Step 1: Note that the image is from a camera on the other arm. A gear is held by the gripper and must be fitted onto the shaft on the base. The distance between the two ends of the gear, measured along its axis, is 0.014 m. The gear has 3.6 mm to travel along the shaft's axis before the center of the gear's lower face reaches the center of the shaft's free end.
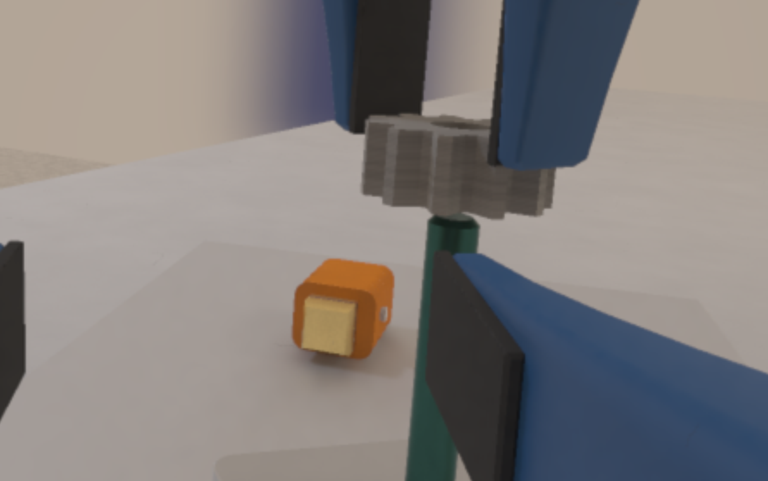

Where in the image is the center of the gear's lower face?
[454, 197]
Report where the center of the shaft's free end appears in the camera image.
[454, 216]
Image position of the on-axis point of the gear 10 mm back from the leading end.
[458, 144]
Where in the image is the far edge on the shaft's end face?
[454, 212]
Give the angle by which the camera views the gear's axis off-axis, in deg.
79
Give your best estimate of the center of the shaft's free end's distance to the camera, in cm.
18.0 cm
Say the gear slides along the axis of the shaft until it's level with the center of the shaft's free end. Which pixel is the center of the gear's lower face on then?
[452, 216]
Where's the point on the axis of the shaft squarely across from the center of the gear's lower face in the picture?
[456, 197]
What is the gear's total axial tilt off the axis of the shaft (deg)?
0
